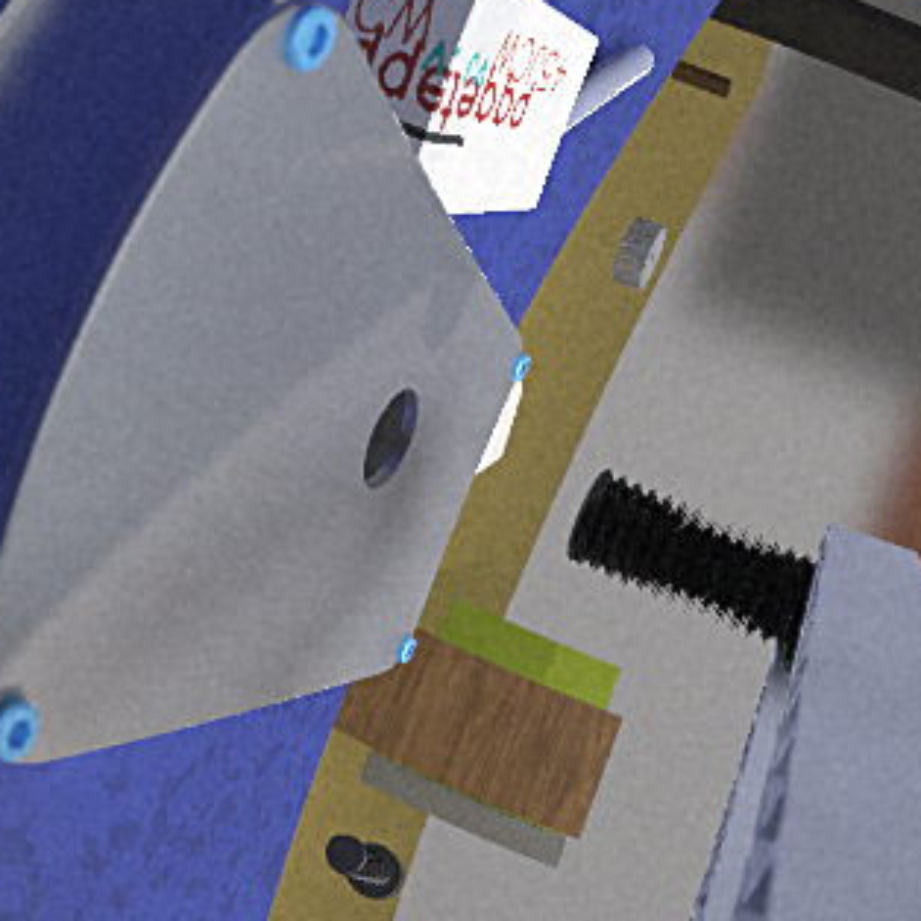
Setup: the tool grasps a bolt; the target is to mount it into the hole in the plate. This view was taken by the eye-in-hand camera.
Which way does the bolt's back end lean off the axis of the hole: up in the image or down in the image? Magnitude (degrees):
Down, 2 degrees
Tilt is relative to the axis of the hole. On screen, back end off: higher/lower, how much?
Lower, 2°
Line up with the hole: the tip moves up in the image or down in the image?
Down
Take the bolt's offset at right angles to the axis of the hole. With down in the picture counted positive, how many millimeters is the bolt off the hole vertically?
-1.9 mm
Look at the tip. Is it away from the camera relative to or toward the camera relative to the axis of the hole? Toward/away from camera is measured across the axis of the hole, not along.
Away
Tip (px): (586, 513)
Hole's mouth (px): (391, 439)
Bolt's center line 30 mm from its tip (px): (765, 590)
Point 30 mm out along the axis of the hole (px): (559, 515)
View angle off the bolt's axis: 81 degrees
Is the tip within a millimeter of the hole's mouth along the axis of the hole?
No
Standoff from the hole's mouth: 33.4 mm
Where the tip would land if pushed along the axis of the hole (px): (401, 430)
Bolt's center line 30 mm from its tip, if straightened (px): (767, 584)
